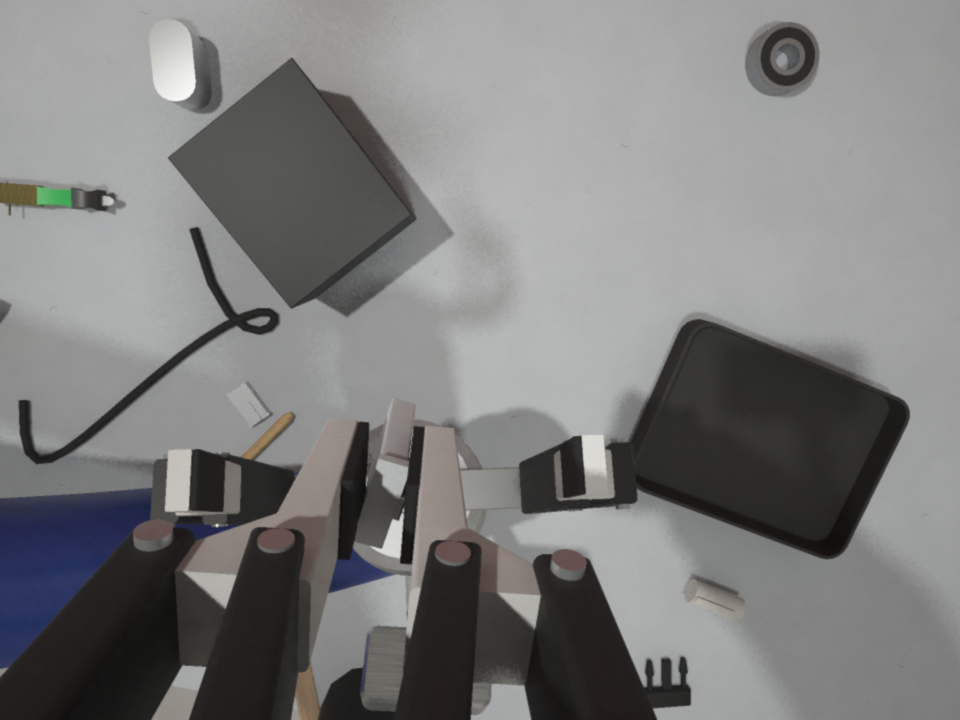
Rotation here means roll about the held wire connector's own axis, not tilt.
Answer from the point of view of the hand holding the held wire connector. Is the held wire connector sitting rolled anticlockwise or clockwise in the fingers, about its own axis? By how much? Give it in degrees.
clockwise, 13 deg

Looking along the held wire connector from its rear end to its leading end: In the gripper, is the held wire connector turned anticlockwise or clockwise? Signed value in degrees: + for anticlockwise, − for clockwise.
-13

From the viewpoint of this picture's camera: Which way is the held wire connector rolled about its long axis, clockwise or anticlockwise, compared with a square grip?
clockwise

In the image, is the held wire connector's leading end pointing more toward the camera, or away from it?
away
